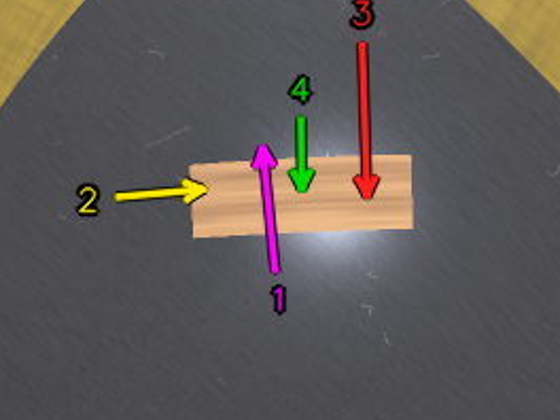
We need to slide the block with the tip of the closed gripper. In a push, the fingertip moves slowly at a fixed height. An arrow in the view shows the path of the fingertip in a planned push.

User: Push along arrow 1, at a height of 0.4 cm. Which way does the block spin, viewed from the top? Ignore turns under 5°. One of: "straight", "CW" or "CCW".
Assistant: CW
